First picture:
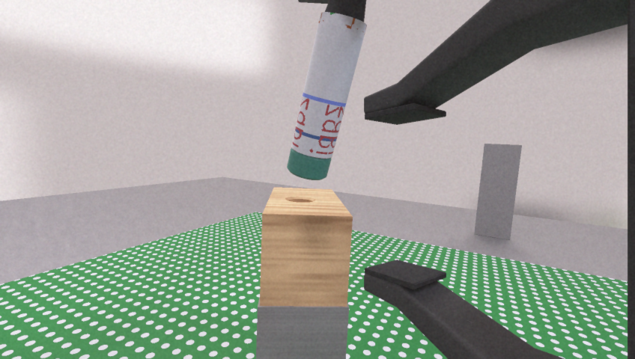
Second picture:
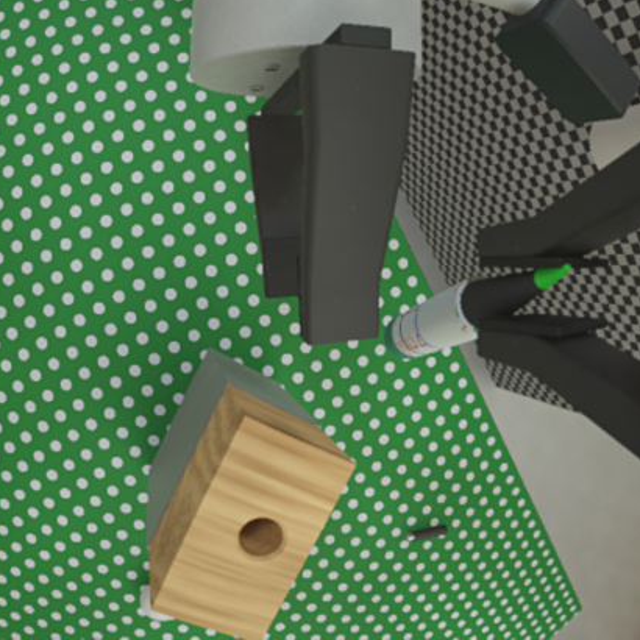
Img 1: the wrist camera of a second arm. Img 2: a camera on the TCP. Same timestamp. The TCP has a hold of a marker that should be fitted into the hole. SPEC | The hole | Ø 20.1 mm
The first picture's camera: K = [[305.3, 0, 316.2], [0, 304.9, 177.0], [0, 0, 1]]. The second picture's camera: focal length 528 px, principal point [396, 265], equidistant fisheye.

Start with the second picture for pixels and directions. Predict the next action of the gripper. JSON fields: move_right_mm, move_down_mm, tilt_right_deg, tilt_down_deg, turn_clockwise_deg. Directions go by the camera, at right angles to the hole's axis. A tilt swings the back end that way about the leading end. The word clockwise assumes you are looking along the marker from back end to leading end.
{"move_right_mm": -52.4, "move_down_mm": 90.7, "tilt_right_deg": 2, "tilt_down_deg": 16, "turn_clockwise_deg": 0}
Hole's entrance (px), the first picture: [300, 199]
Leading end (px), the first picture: [306, 173]
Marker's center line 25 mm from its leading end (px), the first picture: [321, 112]
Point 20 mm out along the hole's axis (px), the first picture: [301, 173]
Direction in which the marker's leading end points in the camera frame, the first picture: [-0.23, 0.92, 0.31]
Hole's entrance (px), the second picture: [261, 539]
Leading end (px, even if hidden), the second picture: [404, 337]
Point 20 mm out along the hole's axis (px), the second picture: [271, 561]
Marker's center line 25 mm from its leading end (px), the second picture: [432, 325]
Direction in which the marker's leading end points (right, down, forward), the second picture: [-0.36, 0.28, 0.89]
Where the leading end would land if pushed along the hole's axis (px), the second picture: [372, 328]
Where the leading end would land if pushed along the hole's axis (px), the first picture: [303, 247]
